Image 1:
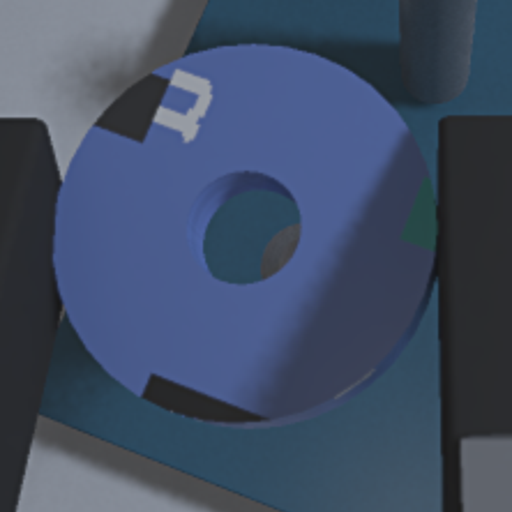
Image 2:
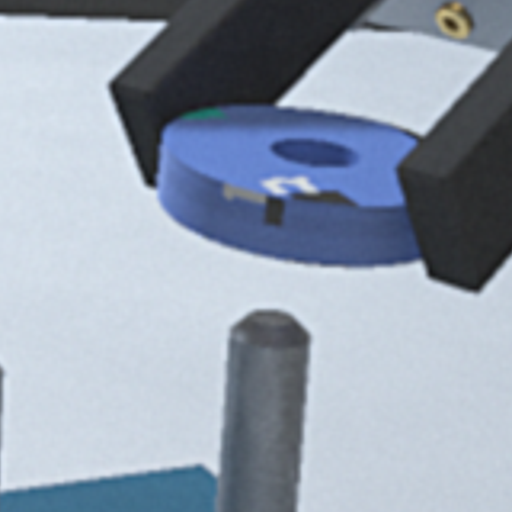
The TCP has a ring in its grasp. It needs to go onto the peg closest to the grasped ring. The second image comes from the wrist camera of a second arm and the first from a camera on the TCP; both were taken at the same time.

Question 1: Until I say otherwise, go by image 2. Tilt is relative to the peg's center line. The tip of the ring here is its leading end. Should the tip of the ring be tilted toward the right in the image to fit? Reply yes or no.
yes

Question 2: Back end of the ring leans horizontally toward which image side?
Right

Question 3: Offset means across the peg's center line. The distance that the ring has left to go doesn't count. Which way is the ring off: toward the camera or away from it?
Toward the camera, 1.5 mm.

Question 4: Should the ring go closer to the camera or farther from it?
Farther

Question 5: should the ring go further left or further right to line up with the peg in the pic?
further left
